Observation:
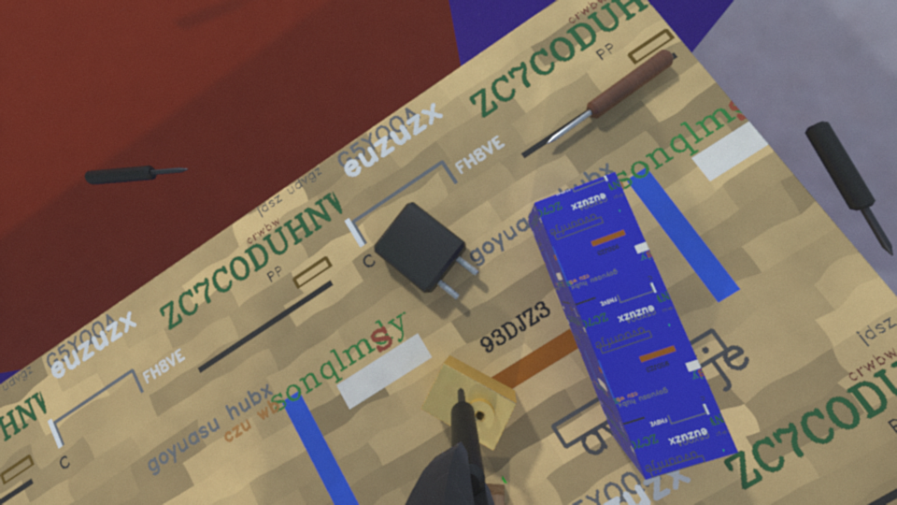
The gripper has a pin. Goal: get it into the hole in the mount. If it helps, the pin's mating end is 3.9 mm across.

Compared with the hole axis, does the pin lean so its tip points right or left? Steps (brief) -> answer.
Tip at (460, 388)
50 mm back along its center line: (464, 433)
If it were straight, that would be at (447, 420)
The difference has a component of 20.1 px right
At about 2.51 px/mm, that's 20.1 / 2.51 = 8.0 mm
Its tail end leans asin(8.0 / 50) = 9° that way, so its tip points left
Final answer: left
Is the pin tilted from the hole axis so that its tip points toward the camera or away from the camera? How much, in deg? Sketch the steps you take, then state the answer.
If it were straight, the pin would be seen about 16° from end-on
It's seen about 20° from end-on
Its tail end leans 20 - 16 = 4° away from the camera, so its tip points toward the camera
Final answer: toward, 4°
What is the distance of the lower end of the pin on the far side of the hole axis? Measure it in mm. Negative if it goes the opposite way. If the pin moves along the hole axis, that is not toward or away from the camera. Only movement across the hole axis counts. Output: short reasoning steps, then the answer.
Tip at (460, 388), hole at (479, 416)
Gap along the axis ≈ 4.8 mm
Pushed straight in, it lands at (461, 385)
Its miss has a component of 22.9 px toward the camera
Scale that way ≈ 1.87 px/mm
Offset = 22.9 / 1.87 = 12.2 mm
Final answer: -12.2
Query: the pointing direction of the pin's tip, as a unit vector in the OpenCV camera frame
[0.00, 0.00, 1.00]
